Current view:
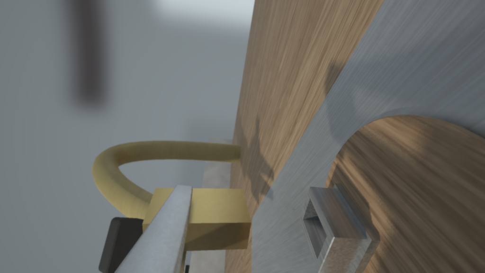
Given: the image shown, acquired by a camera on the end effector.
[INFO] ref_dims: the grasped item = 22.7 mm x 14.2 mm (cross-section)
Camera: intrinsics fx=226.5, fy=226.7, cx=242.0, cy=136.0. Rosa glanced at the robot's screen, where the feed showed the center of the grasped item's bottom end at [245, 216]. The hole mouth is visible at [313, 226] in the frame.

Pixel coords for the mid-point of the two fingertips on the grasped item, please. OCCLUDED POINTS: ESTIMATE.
[184, 207]
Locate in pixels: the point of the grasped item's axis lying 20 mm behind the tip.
[200, 217]
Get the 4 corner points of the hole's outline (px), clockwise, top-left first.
[310, 198], [326, 236], [317, 259], [302, 219]
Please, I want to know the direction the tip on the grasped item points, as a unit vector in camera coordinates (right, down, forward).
[0.98, 0.05, 0.17]
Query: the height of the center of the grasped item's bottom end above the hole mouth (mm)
33.3
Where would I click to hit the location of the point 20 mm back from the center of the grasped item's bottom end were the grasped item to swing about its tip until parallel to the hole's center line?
[200, 213]
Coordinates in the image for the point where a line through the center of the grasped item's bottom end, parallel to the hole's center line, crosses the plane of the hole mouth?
[315, 221]
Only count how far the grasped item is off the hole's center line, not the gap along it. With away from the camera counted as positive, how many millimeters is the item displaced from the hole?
-2.4 mm
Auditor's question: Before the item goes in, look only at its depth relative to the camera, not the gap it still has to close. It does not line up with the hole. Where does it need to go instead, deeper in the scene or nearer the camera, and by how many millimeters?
Deeper in the scene, 2.4 mm
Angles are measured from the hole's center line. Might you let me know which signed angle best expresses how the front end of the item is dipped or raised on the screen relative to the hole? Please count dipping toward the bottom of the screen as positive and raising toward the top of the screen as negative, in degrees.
-4°
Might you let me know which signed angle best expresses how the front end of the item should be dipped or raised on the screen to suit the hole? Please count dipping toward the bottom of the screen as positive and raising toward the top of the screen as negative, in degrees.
+4°
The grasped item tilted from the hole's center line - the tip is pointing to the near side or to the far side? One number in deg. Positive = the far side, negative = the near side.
3
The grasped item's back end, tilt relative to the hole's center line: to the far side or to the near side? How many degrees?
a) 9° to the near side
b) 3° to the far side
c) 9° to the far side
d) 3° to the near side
d
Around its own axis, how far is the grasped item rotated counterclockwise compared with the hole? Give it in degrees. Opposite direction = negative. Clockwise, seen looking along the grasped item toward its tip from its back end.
4
